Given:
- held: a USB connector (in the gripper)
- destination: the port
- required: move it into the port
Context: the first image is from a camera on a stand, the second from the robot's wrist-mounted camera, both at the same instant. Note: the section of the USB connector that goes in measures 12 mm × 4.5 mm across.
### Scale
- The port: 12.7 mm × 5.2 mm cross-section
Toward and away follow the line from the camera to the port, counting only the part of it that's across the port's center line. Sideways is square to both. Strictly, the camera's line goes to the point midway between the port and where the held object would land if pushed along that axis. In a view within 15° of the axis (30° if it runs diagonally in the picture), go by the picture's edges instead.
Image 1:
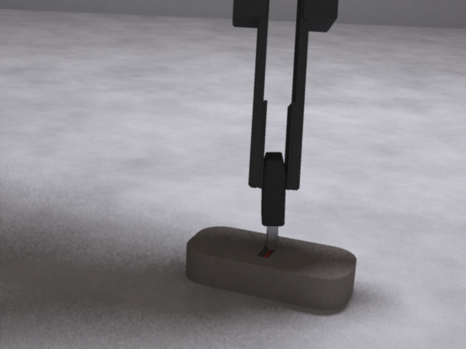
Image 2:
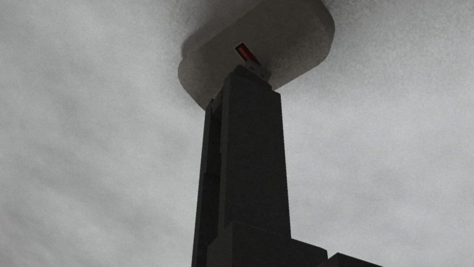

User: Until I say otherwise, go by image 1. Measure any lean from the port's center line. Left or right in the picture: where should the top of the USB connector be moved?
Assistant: Right
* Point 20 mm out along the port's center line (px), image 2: [234, 80]
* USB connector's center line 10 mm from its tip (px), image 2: [251, 80]
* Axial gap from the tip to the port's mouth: 0.4 mm
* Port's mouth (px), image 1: [266, 251]
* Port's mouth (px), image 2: [247, 56]

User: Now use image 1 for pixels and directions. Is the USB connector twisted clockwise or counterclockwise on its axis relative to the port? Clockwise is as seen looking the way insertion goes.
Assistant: Counterclockwise
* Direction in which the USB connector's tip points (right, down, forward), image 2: [0.28, -0.54, 0.79]
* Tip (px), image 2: [257, 69]
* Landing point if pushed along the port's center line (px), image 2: [257, 69]
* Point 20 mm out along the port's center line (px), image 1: [269, 207]

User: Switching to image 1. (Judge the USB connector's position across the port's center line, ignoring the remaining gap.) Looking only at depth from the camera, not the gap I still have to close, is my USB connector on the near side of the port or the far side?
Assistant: It's on the far side.
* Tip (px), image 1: [271, 244]

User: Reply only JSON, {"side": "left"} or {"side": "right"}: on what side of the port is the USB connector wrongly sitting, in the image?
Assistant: {"side": "right"}
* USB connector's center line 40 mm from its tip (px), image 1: [274, 156]
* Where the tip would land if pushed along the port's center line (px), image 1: [271, 245]

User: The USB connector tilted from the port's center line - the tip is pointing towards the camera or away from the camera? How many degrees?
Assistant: Away, 1°
